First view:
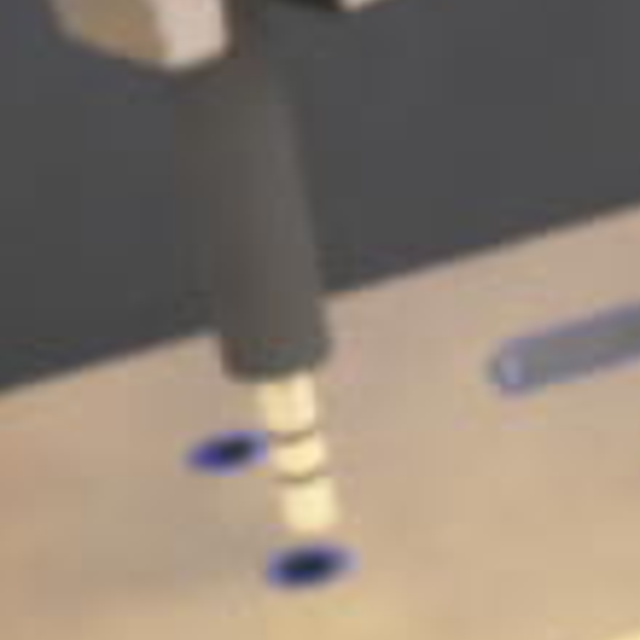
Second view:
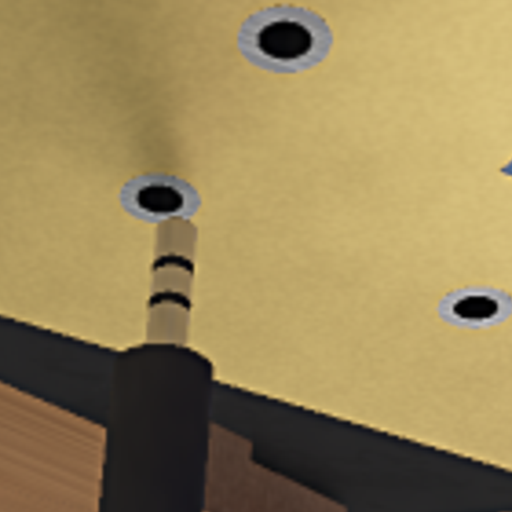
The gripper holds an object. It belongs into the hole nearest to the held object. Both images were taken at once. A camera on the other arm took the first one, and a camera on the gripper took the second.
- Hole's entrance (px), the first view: (306, 567)

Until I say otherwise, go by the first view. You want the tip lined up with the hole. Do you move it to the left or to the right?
Left
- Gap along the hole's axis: 2.8 mm
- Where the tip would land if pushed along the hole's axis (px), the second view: (179, 196)
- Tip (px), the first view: (312, 523)

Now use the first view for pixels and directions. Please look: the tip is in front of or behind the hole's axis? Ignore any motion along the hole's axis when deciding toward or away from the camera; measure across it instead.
Behind

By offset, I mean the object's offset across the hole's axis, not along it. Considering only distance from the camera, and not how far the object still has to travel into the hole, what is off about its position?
It is too far from the camera
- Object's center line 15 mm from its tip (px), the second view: (162, 380)
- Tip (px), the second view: (177, 224)
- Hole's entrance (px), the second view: (159, 199)
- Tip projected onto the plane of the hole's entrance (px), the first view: (318, 555)
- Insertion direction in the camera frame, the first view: [0.16, 0.84, 0.52]
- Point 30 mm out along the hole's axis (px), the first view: (230, 202)
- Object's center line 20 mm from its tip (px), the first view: (263, 283)

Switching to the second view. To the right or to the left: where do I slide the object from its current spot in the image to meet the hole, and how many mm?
To the left, 1.7 mm

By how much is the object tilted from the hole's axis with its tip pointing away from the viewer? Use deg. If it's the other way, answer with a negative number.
0.0

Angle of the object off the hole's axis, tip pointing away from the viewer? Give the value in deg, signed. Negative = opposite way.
0.0
